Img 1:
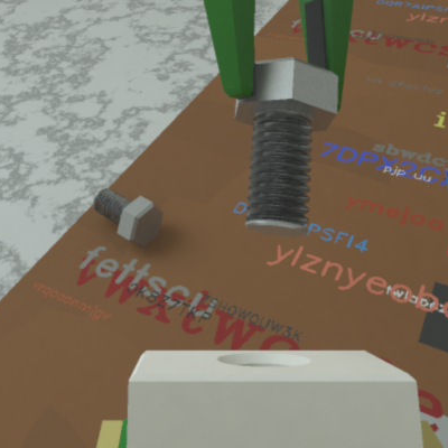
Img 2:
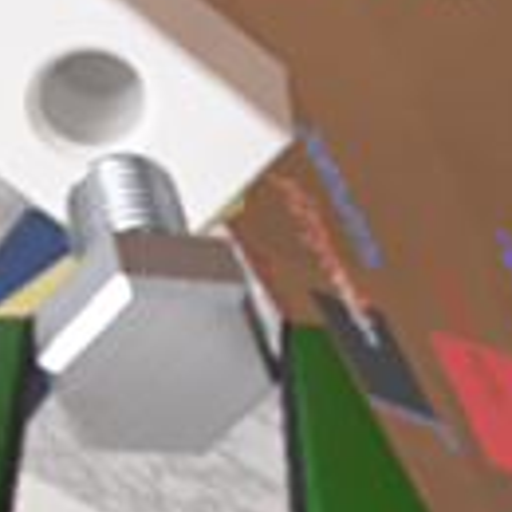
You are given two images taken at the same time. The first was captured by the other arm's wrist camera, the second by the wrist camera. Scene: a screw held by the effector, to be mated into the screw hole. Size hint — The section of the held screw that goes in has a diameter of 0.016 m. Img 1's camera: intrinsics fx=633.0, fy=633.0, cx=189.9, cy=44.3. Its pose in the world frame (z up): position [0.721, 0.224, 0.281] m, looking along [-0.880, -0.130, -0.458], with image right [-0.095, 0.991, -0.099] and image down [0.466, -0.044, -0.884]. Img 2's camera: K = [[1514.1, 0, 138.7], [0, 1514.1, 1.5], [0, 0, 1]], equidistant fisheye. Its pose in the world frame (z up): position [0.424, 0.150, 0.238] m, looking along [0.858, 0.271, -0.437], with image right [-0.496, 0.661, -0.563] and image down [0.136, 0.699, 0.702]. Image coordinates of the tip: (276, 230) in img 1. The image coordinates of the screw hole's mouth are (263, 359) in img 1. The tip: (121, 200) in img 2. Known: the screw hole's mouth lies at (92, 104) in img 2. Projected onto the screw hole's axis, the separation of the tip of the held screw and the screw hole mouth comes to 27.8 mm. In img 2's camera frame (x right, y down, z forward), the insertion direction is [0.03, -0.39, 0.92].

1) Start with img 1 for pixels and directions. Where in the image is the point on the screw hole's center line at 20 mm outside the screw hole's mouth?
(260, 265)

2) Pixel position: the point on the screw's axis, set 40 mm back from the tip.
(286, 79)

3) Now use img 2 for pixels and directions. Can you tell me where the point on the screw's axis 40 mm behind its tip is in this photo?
(164, 373)

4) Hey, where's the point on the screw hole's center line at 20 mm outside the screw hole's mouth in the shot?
(83, 168)

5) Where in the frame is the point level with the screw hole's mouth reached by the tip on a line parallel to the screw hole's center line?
(128, 108)

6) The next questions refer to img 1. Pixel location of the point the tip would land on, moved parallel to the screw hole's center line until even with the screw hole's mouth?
(281, 357)

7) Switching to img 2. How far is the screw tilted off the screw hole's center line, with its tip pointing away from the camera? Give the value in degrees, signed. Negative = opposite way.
1

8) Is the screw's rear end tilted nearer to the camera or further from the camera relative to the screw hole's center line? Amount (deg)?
nearer, 1°

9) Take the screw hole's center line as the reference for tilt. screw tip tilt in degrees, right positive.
-9

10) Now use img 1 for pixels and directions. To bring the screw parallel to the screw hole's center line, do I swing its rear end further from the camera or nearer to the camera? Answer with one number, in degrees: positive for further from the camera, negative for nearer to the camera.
-7

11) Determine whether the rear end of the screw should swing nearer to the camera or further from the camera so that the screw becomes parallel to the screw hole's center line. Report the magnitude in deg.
nearer, 7°
